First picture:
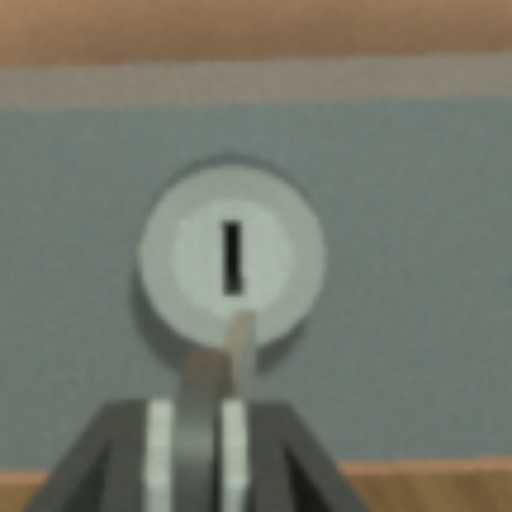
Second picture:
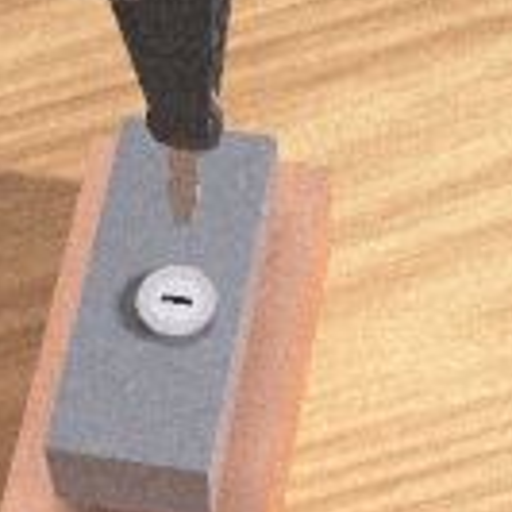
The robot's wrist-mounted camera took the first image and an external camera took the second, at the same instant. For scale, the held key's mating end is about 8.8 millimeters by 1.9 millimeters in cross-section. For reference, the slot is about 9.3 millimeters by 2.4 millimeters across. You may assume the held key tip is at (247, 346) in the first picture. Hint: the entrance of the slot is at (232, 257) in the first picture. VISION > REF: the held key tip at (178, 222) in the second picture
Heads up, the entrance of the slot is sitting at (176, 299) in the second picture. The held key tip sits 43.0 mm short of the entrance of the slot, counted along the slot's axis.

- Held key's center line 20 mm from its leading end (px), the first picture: (229, 404)
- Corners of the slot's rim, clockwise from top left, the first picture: (221, 221), (241, 220), (243, 294), (223, 295)
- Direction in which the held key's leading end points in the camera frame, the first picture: [0.12, 0.05, 0.99]
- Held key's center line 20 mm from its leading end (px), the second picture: (181, 175)
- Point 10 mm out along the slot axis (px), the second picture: (175, 282)
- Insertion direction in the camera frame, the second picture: [0.03, 0.43, 0.90]
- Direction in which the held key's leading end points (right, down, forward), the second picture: [-0.05, 0.51, 0.86]
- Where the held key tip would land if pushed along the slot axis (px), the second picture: (185, 303)
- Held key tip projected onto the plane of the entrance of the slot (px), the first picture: (237, 236)
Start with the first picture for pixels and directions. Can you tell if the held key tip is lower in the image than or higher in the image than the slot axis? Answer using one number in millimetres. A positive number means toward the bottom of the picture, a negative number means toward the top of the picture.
-2.7
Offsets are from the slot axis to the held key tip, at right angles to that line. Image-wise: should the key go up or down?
Down
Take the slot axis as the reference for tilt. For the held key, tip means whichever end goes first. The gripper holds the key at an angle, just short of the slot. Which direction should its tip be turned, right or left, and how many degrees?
Left, 6.1 degrees
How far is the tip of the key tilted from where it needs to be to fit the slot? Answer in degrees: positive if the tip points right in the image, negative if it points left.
+6.1°
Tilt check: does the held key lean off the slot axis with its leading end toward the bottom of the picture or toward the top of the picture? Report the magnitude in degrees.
3.5 degrees down
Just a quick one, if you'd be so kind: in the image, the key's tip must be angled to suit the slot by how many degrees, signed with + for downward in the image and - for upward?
-3.5°
